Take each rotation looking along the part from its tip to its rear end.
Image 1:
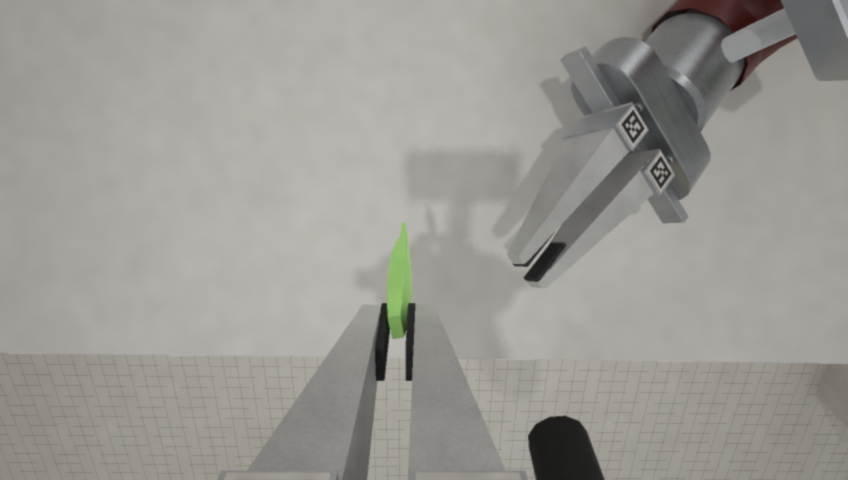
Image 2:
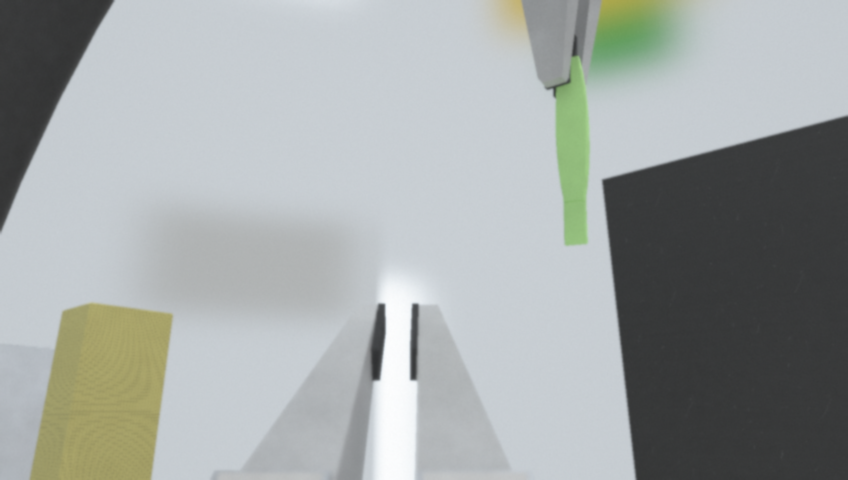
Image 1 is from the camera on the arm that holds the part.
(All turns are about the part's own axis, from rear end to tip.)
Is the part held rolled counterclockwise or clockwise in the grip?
clockwise
